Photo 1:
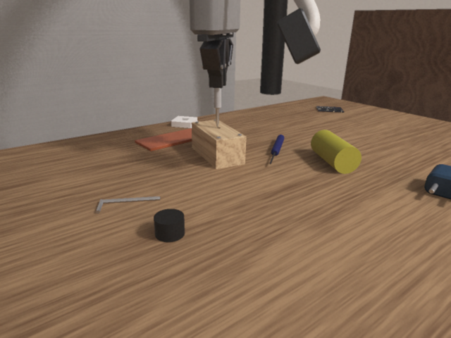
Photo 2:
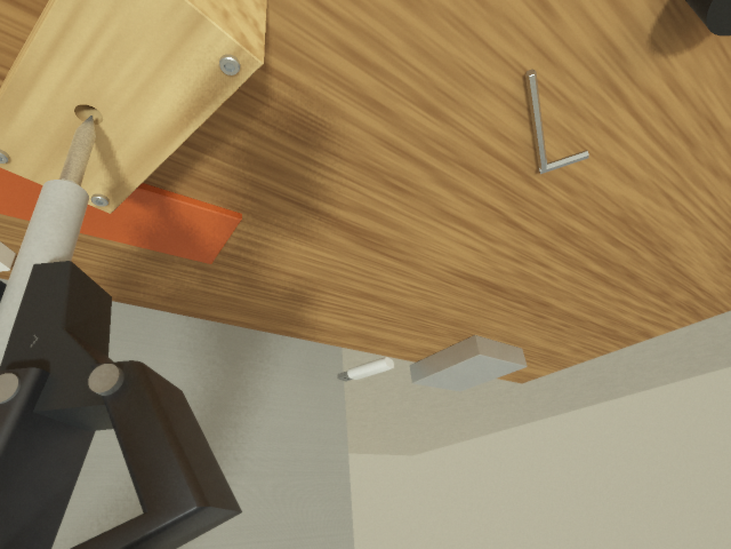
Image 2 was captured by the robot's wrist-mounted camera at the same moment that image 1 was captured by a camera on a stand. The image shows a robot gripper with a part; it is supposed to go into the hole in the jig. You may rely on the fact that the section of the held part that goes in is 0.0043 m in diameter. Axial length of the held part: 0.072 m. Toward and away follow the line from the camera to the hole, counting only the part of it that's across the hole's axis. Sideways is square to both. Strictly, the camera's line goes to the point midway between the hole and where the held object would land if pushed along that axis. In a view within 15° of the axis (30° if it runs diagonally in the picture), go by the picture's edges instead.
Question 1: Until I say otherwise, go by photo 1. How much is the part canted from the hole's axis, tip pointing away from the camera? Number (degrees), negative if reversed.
-0.1
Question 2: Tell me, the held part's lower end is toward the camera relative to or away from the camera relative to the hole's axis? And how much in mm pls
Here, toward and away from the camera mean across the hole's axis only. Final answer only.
toward, 0.4 mm
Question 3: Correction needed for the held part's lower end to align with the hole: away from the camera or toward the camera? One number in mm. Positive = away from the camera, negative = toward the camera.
0.4
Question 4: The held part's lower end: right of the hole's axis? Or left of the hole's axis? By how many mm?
left, 0.5 mm
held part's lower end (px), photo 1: [217, 127]
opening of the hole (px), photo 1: [217, 127]
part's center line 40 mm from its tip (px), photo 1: [217, 94]
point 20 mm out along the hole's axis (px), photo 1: [217, 111]
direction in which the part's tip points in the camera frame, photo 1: [-0.01, 0.92, 0.40]
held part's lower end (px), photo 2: [91, 116]
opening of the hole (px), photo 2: [88, 114]
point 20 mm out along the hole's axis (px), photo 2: [69, 173]
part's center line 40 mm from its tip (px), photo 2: [49, 246]
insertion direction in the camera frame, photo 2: [-0.09, -0.86, 0.50]
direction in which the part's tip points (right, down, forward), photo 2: [-0.09, -0.86, 0.50]
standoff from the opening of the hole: 0.2 mm
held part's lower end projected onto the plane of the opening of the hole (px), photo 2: [91, 115]
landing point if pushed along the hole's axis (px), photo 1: [217, 127]
